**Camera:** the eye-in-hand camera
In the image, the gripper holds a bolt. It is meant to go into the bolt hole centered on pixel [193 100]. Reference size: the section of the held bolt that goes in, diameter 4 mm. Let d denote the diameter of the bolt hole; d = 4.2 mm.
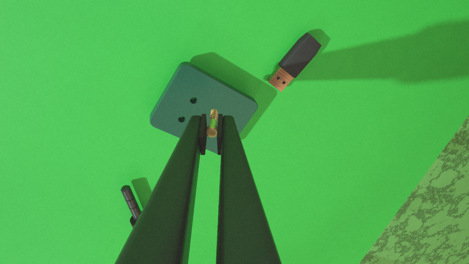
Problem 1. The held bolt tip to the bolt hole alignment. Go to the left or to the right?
left
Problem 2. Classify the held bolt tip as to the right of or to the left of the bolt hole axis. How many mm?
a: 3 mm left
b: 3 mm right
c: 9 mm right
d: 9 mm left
c
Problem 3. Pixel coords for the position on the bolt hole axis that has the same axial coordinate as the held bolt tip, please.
[196, 112]
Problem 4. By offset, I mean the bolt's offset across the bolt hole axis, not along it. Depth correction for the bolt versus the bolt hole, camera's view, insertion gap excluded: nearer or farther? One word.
nearer
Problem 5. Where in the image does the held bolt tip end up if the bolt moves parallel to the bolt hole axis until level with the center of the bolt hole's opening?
[209, 99]
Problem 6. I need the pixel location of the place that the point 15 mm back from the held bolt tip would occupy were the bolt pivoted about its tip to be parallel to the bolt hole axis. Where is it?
[219, 125]
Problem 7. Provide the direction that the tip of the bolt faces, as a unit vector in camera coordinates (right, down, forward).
[0.00, -0.58, 0.81]
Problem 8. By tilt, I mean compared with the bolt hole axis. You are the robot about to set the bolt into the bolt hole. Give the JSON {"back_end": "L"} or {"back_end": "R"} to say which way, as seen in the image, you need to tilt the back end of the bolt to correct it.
{"back_end": "R"}
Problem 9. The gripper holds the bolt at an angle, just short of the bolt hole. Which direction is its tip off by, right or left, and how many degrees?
Right, 14 degrees
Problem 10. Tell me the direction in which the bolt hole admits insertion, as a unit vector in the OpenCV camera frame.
[-0.22, -0.51, 0.83]
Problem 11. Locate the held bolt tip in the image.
[214, 111]
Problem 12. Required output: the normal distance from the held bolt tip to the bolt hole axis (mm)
9 mm
